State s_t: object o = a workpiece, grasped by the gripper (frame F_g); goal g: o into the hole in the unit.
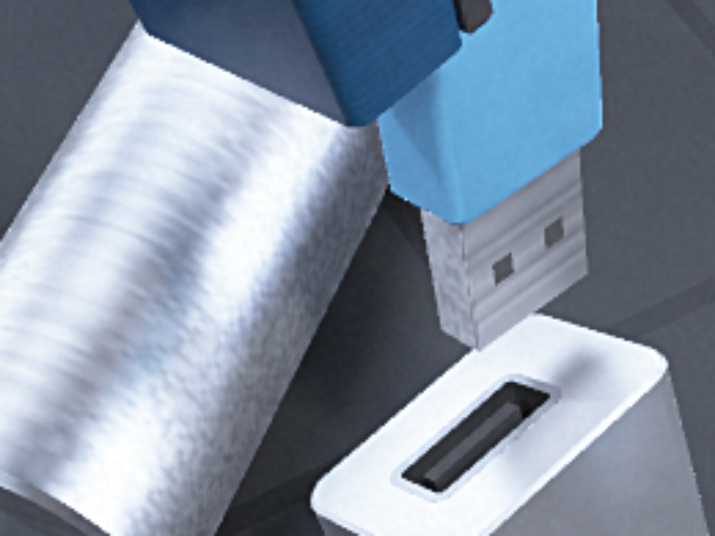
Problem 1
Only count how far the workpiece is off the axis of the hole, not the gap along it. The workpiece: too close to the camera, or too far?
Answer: Too far
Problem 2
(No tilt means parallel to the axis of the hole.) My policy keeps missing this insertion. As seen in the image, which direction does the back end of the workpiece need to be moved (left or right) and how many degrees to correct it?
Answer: Left, 9 degrees
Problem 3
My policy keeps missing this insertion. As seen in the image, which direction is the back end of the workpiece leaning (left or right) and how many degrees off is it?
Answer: Right, 9 degrees
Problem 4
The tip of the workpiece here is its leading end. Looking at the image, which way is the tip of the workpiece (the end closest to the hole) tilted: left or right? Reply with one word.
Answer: left
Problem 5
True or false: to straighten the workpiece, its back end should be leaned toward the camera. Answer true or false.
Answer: false
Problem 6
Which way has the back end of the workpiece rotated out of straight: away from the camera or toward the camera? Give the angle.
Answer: Toward the camera, 7°
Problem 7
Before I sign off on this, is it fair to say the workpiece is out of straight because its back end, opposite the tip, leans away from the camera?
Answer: No
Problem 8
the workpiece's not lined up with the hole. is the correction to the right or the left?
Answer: to the left
